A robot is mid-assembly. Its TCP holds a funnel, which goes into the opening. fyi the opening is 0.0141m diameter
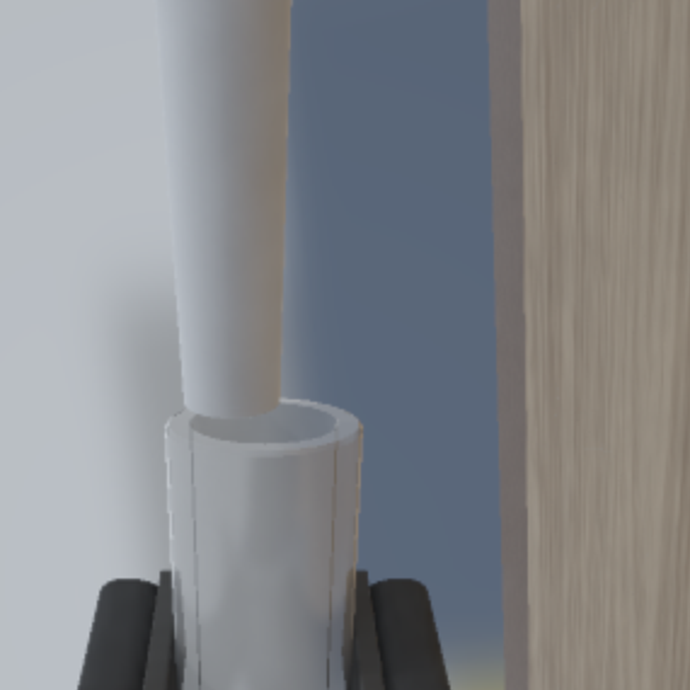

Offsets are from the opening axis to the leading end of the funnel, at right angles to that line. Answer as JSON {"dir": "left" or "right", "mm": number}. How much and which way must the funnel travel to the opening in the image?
{"dir": "right", "mm": 3}
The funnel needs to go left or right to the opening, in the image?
Right
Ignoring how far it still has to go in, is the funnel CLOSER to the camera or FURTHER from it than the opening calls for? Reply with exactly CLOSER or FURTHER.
CLOSER
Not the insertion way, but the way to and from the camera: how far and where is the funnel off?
5 mm too close to the camera
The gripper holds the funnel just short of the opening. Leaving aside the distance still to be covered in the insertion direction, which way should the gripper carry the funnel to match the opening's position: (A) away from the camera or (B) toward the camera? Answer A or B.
A
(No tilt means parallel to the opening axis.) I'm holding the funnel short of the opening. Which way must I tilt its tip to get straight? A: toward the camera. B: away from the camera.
A
